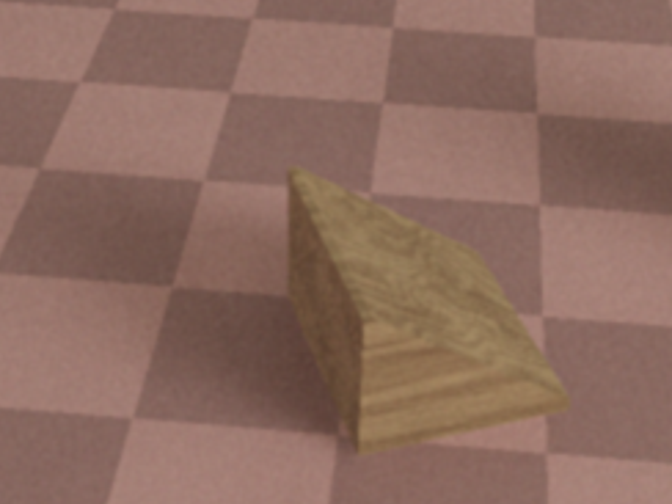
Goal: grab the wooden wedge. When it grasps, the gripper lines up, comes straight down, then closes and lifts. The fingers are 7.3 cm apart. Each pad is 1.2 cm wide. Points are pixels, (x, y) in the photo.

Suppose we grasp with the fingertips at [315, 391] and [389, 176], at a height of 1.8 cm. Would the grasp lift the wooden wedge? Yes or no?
No
